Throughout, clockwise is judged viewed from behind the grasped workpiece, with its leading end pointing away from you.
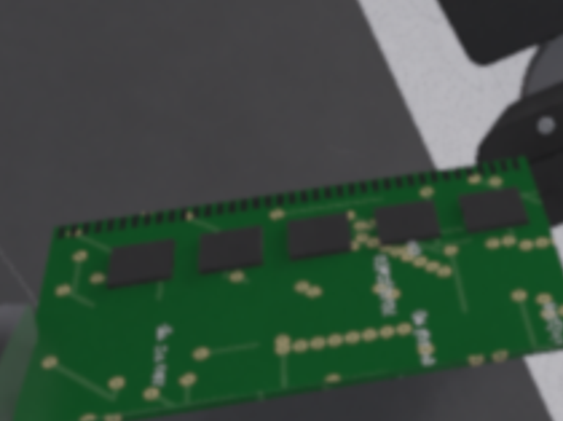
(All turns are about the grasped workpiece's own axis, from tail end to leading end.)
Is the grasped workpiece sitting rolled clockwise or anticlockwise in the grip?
Anticlockwise

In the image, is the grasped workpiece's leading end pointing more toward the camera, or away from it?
Away
